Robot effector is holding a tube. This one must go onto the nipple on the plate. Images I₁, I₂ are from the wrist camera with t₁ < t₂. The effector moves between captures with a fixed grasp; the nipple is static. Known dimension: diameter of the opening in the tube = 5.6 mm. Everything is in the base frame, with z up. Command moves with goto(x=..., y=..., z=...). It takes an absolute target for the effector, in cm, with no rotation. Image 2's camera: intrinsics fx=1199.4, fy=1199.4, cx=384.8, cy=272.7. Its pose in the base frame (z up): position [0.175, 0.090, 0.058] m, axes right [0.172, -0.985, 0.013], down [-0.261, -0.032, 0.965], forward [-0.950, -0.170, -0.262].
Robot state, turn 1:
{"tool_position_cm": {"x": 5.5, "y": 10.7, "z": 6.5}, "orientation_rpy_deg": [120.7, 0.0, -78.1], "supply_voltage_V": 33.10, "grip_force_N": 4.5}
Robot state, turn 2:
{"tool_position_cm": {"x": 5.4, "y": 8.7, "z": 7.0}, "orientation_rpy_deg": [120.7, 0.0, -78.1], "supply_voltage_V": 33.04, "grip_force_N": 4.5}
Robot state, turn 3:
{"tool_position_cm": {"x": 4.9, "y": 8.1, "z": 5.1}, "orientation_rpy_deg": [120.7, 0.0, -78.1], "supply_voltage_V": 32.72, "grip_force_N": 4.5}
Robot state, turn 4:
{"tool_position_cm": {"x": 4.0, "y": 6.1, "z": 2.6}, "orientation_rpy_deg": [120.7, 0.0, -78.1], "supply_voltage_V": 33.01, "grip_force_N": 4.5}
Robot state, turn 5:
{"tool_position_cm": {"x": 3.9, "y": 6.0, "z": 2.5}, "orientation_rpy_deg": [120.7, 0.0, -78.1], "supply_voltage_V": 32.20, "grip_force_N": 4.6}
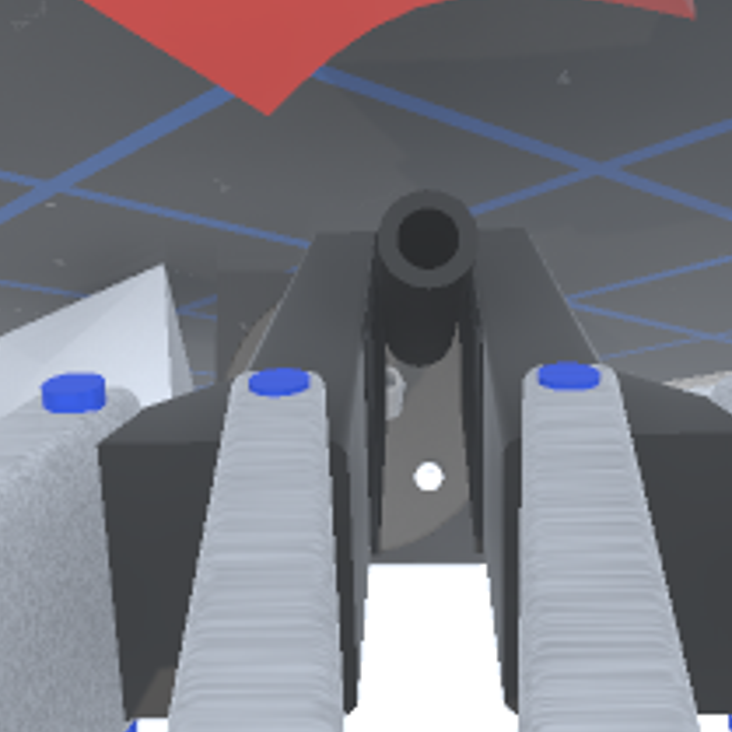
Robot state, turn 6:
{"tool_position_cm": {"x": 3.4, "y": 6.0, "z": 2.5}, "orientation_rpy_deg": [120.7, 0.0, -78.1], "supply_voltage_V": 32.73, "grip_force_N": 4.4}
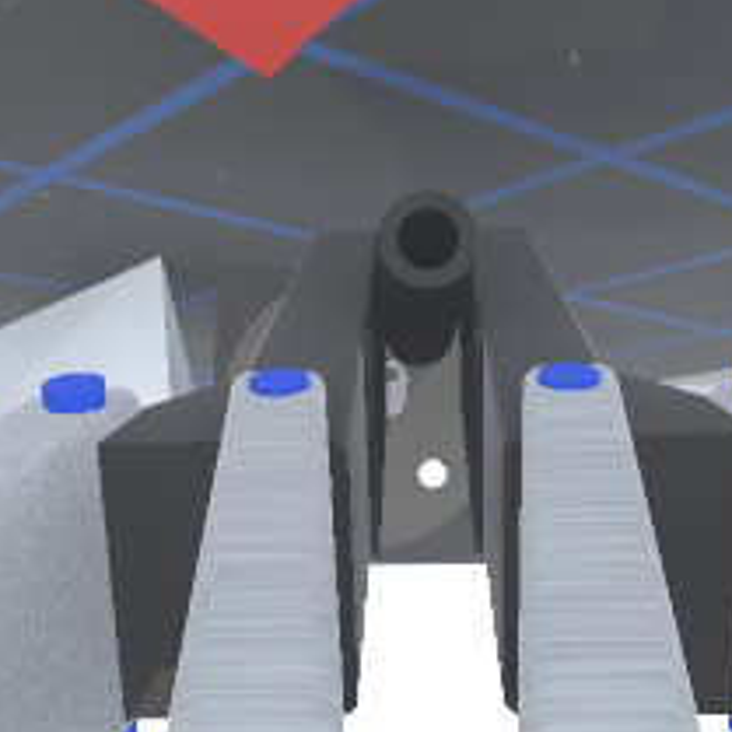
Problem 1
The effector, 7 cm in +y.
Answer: goto(x=3.4, y=13.0, z=2.5)
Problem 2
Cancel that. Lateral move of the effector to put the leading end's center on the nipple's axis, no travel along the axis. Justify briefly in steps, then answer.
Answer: Now at {"x": 3.4, "y": 6.0, "z": 2.5}
Move by {"x": -0.1, "y": 0.3, "z": 0.0}
x: 3.4 - 0.1 = 3.3
y: 6.0 + 0.3 = 6.3
z: 2.5 + 0.0 = 2.5
Answer: goto(x=3.3, y=6.3, z=2.5)
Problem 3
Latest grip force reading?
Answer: 4.4 N
